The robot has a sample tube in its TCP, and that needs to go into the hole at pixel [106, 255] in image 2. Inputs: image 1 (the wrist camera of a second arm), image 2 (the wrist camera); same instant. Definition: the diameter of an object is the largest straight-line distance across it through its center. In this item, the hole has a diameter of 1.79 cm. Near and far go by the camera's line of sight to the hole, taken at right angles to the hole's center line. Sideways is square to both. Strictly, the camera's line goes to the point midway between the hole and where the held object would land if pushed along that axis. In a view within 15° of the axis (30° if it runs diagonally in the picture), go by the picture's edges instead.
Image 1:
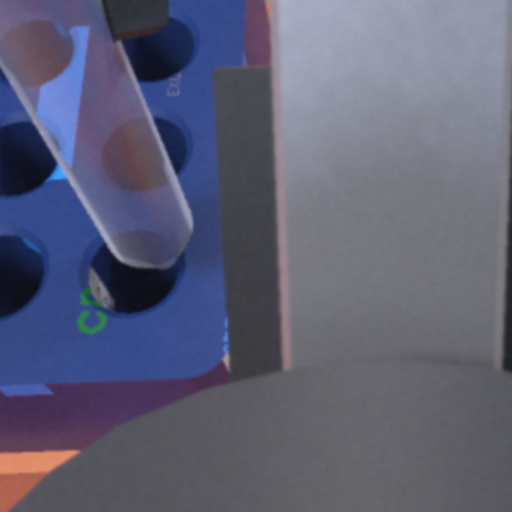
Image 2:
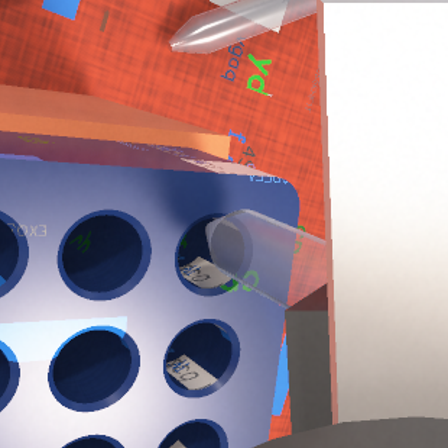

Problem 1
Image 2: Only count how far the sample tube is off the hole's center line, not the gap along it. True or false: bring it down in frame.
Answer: True
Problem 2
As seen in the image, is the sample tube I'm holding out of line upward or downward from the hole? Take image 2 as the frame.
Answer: upward
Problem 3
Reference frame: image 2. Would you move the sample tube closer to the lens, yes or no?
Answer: Yes
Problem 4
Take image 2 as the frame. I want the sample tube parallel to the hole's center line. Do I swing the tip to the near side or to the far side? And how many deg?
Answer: 0°
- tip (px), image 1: [165, 259]
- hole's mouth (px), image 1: [143, 149]
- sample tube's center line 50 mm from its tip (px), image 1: [99, 128]
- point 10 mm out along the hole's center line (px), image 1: [131, 124]
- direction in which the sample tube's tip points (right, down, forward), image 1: [0.02, 0.49, 0.87]
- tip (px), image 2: [212, 229]
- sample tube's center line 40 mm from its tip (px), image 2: [303, 273]
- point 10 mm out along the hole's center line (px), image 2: [123, 267]
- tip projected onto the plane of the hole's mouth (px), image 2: [212, 229]
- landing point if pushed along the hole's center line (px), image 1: [165, 259]
